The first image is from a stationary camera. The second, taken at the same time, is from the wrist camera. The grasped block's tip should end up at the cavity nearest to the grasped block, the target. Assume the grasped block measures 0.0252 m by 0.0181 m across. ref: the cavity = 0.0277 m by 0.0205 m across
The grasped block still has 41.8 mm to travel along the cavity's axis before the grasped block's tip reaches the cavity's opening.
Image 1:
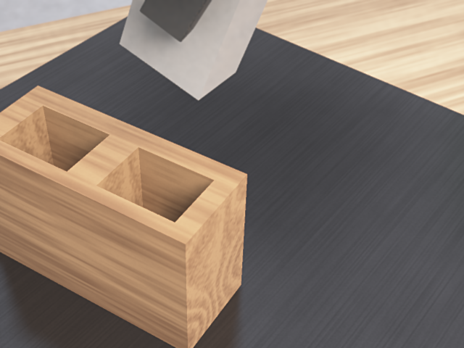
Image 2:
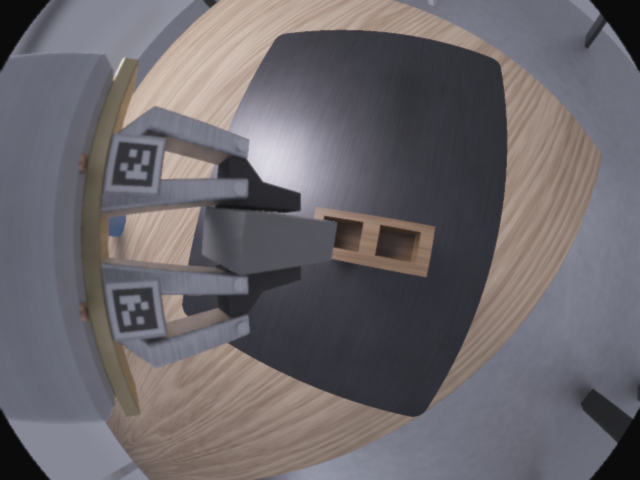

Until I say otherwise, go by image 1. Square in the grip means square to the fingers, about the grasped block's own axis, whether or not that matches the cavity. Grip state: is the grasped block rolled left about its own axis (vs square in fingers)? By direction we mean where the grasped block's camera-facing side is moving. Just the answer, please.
Yes
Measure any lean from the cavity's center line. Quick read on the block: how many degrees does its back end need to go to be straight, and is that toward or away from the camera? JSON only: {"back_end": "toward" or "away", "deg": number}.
{"back_end": "away", "deg": 5}
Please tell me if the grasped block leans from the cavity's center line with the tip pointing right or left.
Left
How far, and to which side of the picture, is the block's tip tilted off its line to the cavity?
17° to the left
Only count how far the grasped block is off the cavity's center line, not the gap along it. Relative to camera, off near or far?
Far
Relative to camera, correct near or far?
Near
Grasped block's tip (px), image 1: (178, 59)
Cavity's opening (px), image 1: (155, 182)
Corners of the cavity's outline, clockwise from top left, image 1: (96, 185), (138, 147), (214, 180), (174, 222)
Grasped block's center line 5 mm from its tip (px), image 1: (184, 44)
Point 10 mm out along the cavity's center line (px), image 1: (154, 157)
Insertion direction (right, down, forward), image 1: [-0.03, 0.74, 0.68]
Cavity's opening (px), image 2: (340, 233)
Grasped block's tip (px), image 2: (312, 236)
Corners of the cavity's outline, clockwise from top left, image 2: (323, 215), (363, 221), (358, 252), (318, 244)
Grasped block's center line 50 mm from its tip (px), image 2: (225, 236)
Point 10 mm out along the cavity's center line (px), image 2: (337, 232)
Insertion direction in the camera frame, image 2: [0.27, 0.05, 0.96]
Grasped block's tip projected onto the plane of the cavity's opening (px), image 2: (331, 240)
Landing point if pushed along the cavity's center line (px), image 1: (181, 178)
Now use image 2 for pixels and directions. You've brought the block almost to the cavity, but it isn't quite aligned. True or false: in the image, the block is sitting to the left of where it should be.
True
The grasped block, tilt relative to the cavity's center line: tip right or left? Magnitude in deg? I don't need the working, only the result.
Right, 18°
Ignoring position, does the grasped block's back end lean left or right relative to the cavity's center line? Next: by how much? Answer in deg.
Left, 18°
